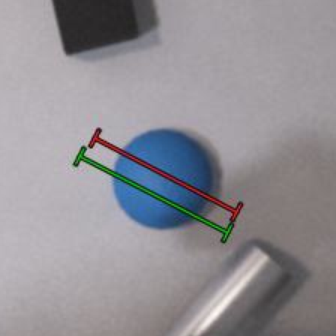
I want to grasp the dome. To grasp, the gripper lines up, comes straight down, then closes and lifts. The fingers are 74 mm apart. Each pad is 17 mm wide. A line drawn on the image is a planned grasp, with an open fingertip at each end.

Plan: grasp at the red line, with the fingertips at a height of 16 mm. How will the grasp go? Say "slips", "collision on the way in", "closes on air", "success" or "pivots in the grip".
slips
